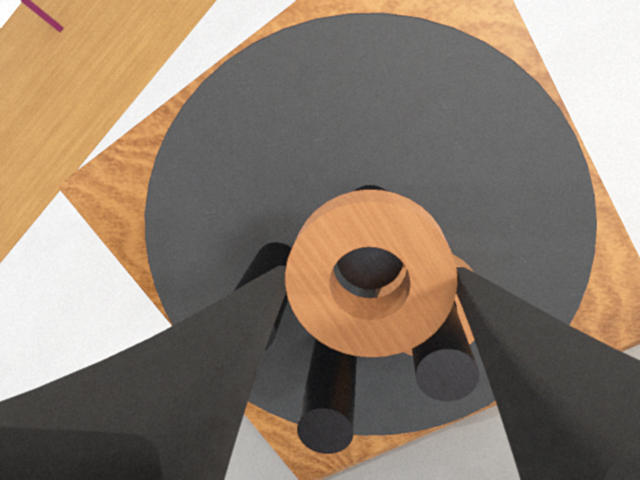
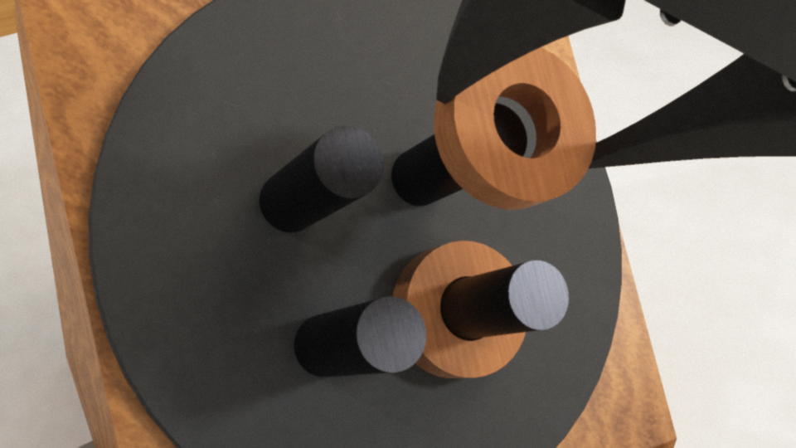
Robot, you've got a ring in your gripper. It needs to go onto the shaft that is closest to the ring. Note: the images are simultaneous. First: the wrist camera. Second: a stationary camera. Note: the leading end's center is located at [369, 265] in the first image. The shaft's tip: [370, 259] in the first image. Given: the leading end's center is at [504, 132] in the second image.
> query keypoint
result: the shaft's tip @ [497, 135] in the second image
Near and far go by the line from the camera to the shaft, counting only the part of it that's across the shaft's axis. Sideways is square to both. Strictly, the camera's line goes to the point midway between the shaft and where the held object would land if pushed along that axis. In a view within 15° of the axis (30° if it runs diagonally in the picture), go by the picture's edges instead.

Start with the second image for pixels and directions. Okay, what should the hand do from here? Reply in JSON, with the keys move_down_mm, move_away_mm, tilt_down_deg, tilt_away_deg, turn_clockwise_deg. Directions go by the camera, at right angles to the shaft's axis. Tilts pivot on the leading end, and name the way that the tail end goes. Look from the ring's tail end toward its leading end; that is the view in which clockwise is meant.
{"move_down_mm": -0.1, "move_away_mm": 0.3, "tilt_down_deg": 0, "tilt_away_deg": 0, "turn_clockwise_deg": 0}
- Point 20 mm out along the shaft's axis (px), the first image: [370, 285]
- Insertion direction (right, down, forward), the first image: [0.10, -0.34, 0.94]
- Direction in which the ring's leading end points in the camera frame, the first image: [0.10, -0.34, 0.93]
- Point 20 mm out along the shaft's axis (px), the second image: [530, 118]
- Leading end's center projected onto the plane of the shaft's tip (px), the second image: [497, 136]
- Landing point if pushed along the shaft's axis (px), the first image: [369, 260]
